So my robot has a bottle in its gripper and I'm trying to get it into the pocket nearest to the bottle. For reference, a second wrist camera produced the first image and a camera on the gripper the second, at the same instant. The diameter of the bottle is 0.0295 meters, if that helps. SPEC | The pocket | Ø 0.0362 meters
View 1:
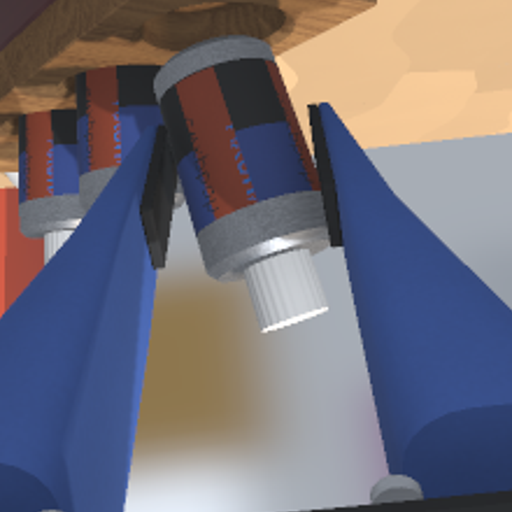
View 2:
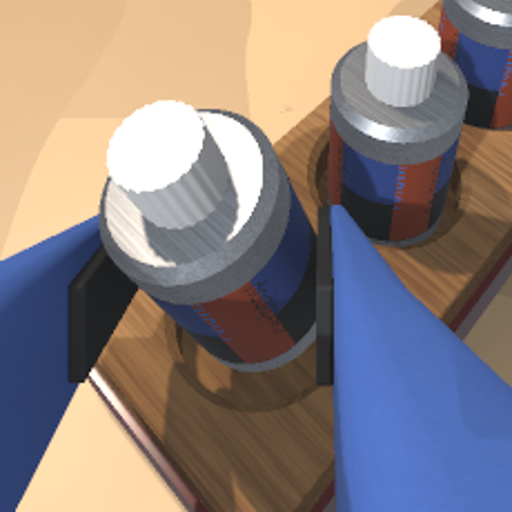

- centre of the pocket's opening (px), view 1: [213, 34]
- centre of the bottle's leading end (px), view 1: [210, 62]
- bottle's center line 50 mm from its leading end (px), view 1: [279, 270]
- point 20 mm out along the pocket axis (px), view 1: [222, 114]
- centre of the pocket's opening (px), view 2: [260, 305]
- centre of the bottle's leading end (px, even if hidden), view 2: [263, 294]
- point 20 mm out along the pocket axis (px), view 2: [254, 259]
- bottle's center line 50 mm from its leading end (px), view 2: [179, 177]
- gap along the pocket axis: 7.3 mm
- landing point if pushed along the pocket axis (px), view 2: [265, 309]
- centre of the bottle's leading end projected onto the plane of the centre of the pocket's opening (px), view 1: [208, 34]

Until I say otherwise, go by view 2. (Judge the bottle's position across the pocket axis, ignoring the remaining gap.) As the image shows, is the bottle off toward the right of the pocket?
Yes

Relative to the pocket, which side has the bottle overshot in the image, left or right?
Right

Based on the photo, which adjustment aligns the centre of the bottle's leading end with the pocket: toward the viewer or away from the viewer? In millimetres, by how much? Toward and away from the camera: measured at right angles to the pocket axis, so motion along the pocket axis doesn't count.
away, 1.1 mm

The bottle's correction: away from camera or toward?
Away from the camera.

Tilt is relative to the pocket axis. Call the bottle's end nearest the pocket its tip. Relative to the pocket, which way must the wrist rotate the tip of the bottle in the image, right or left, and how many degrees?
Left, 12 degrees

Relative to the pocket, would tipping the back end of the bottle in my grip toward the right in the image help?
Yes

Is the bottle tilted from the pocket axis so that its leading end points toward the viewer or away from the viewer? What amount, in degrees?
away, 3°

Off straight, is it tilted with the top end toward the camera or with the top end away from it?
Top toward
